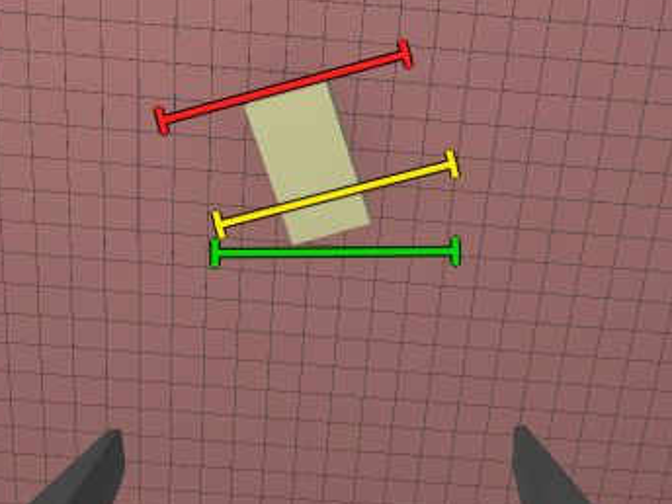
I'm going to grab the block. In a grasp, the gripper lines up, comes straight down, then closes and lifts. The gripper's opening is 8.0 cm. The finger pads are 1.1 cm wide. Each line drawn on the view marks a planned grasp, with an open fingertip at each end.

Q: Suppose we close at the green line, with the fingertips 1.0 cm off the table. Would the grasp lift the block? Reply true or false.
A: false
